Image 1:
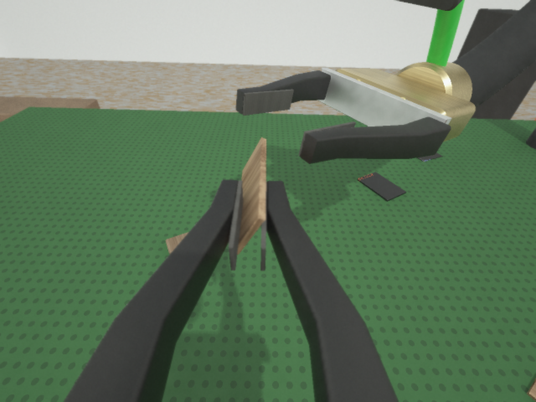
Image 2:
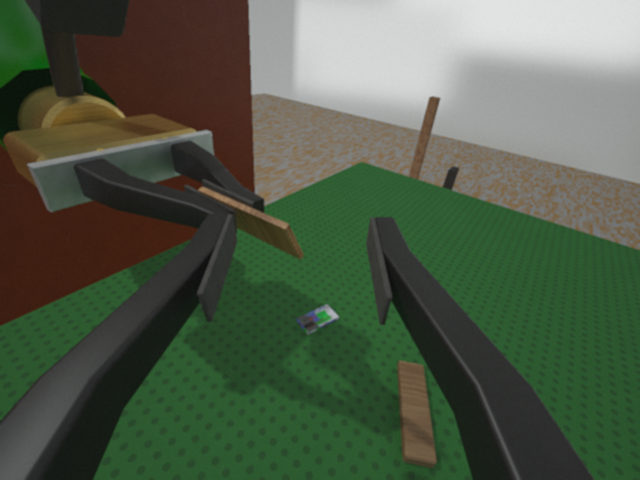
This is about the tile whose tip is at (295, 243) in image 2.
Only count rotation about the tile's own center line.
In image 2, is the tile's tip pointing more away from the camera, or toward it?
toward

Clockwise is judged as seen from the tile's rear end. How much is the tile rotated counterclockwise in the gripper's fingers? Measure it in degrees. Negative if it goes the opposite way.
-27

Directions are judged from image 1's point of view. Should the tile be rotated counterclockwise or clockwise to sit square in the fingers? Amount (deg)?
counterclockwise, 27 degrees

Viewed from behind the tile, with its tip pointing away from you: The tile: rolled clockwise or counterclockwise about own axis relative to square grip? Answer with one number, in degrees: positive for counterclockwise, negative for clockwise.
-27

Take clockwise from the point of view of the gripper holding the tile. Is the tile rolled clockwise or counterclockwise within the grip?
clockwise
